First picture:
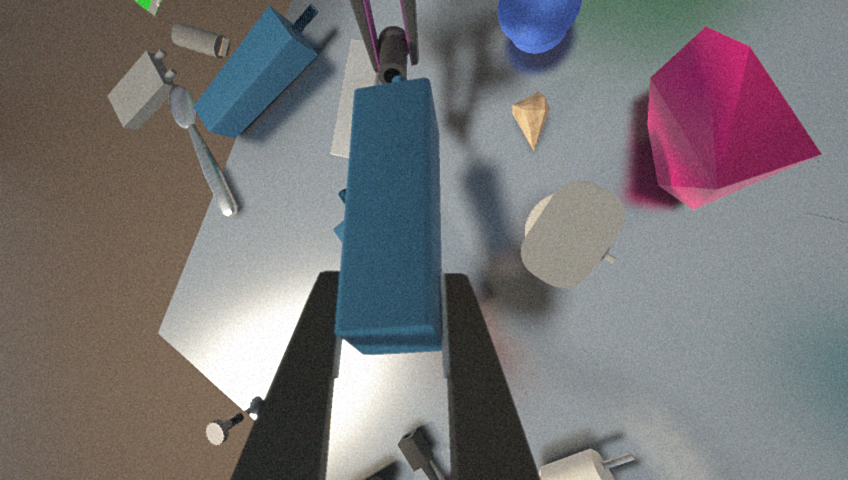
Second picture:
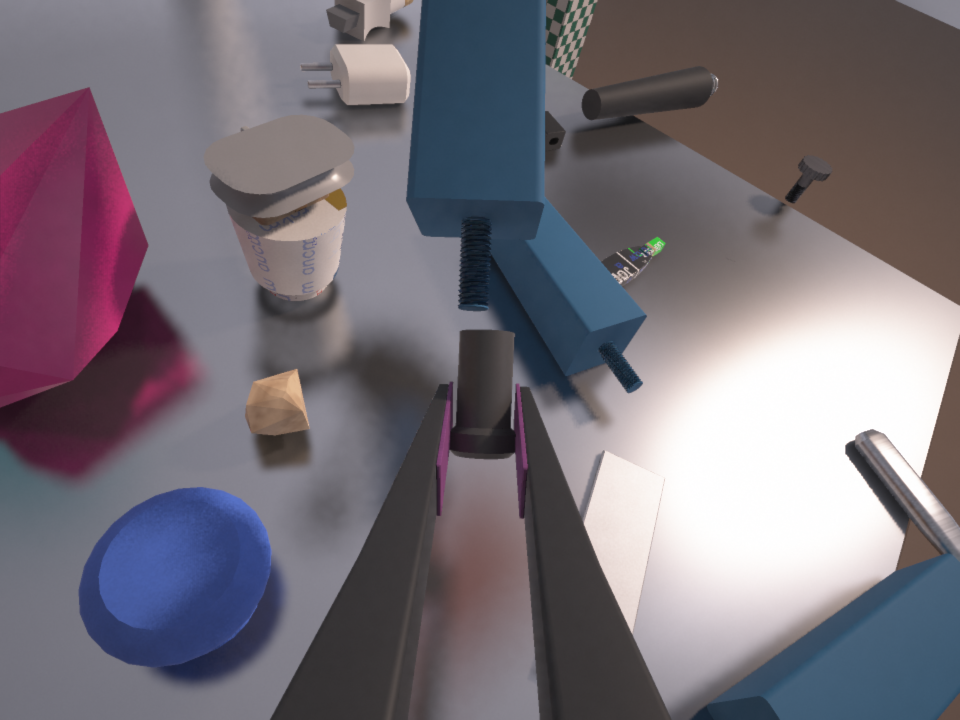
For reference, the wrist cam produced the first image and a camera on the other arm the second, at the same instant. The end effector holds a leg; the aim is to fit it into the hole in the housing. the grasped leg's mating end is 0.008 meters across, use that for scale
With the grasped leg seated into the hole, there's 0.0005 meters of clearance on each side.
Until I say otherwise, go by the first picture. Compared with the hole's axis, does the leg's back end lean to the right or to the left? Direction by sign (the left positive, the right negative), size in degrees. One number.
0
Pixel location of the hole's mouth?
(392, 76)
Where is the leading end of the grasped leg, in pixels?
(400, 82)
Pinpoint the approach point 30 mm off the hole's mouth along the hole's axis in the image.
(390, 119)
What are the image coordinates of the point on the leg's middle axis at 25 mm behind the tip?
(399, 118)
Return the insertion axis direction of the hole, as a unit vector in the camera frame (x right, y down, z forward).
[-0.02, -0.85, 0.52]
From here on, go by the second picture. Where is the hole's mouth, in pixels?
(486, 332)
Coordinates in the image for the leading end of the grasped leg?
(473, 309)
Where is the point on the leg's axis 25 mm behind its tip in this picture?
(477, 210)
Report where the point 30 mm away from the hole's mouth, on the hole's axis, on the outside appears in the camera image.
(491, 214)
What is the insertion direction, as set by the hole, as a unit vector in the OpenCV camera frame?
[-0.04, 1.00, -0.05]
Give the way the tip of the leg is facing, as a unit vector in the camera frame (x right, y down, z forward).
[-0.04, 1.00, -0.05]
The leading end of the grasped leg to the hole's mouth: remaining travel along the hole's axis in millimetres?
5.7 mm
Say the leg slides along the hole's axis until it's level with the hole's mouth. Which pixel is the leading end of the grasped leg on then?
(472, 331)
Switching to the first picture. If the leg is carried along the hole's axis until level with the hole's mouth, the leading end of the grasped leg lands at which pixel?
(400, 75)
